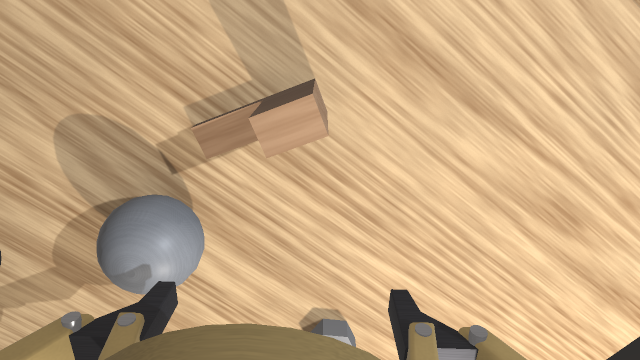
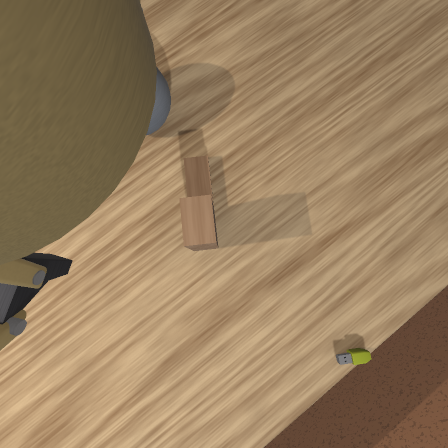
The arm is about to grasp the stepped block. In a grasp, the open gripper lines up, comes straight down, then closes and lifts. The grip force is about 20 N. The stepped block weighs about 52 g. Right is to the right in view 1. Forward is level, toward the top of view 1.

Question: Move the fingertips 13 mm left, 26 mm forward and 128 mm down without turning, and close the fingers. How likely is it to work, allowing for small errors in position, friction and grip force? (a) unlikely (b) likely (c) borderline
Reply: b

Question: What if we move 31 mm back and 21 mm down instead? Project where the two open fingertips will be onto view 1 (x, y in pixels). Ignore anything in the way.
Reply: (206, 320) and (375, 325)

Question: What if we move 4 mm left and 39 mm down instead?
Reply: (200, 233) and (365, 238)
